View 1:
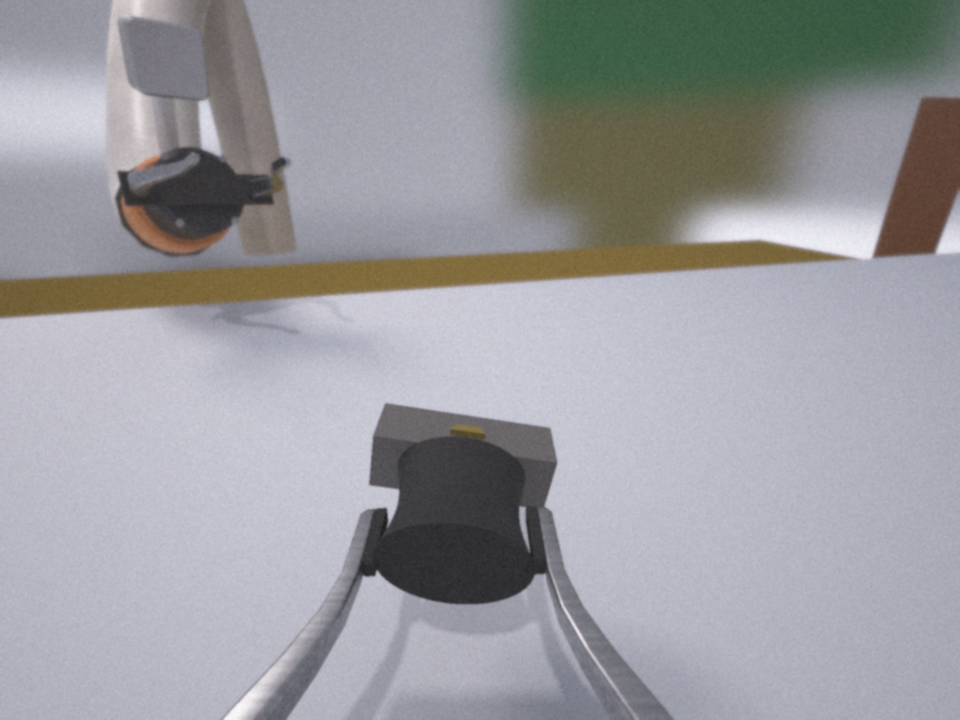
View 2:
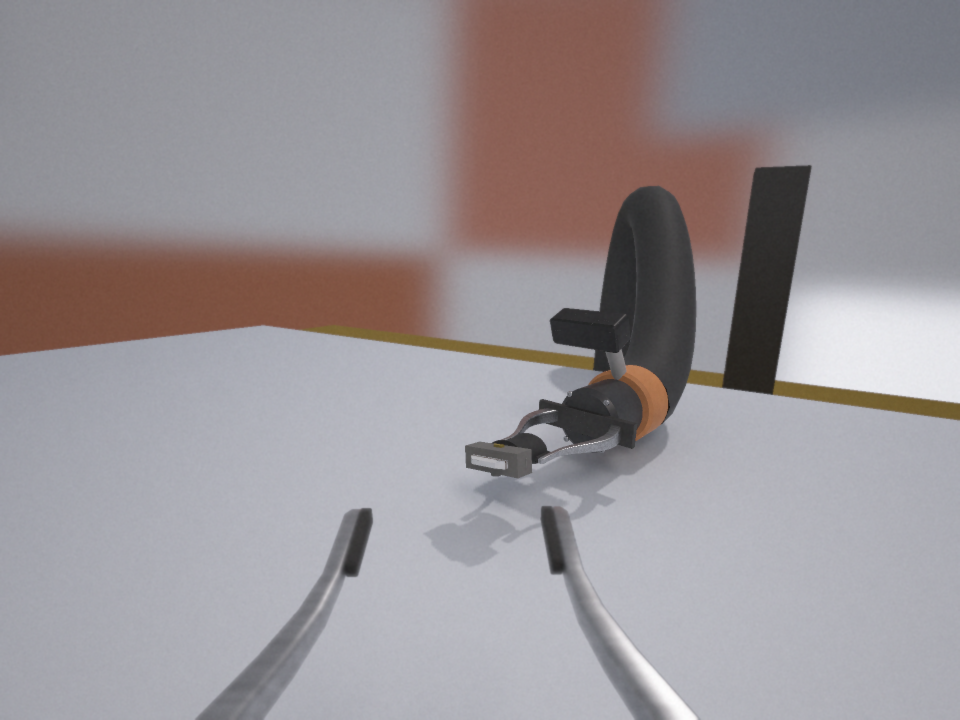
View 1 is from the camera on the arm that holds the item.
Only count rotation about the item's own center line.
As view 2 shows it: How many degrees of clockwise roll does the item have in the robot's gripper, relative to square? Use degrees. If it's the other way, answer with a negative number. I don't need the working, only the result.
-10
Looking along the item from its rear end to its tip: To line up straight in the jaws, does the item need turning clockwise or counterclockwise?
Counterclockwise
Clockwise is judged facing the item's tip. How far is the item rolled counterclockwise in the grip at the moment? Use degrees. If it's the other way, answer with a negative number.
10
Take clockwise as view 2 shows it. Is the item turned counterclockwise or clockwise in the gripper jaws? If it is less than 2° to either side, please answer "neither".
Counterclockwise
